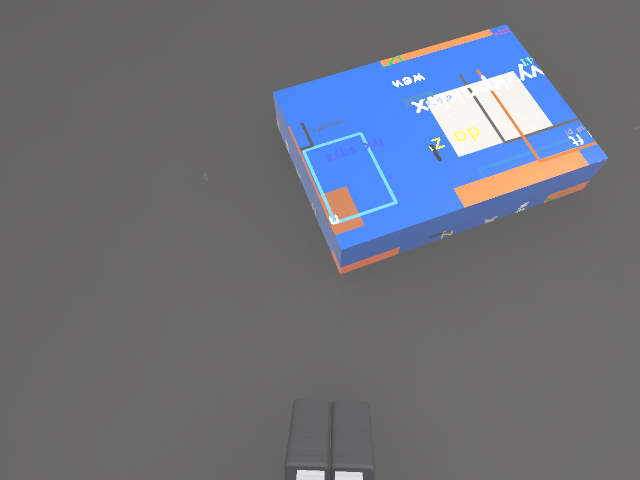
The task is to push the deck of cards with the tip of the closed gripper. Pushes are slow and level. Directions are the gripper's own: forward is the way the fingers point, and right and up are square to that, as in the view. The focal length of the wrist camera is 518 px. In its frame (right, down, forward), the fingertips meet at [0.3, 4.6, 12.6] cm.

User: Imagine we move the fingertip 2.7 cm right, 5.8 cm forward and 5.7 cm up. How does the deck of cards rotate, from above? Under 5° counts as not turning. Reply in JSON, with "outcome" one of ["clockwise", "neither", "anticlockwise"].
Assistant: {"outcome": "clockwise"}

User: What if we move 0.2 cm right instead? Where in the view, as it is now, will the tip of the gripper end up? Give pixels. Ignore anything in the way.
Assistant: [339, 431]
